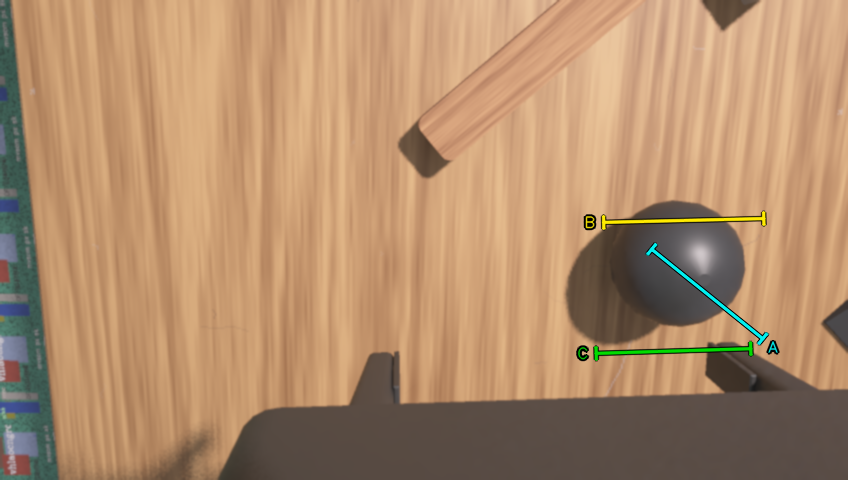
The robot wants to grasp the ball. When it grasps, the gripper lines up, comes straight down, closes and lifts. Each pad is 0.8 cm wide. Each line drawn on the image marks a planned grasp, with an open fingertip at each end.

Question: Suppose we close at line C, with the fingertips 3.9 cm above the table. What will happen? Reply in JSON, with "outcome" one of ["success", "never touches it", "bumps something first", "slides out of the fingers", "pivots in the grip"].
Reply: {"outcome": "never touches it"}
